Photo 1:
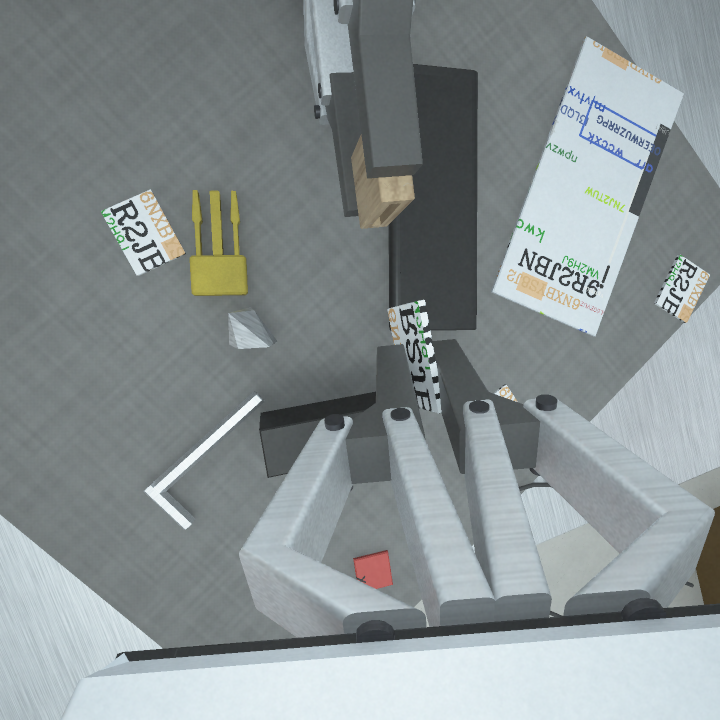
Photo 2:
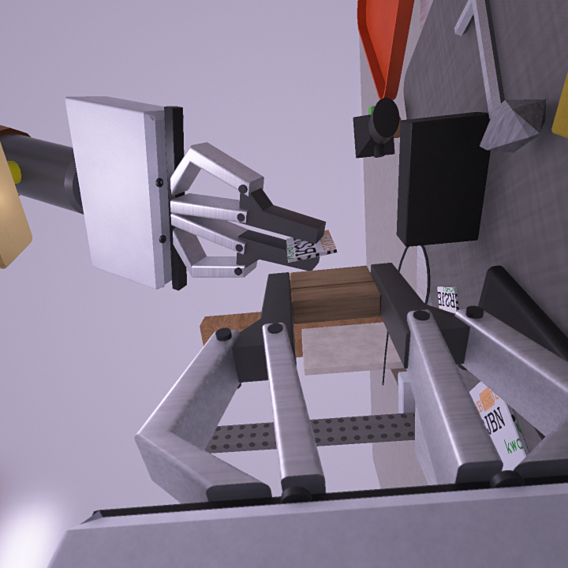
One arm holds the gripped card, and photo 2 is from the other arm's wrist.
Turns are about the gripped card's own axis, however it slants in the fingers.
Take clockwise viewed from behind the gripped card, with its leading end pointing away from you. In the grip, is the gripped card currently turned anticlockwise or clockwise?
Clockwise

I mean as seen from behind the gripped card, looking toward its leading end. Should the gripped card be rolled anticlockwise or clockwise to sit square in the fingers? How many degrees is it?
19 deg anticlockwise
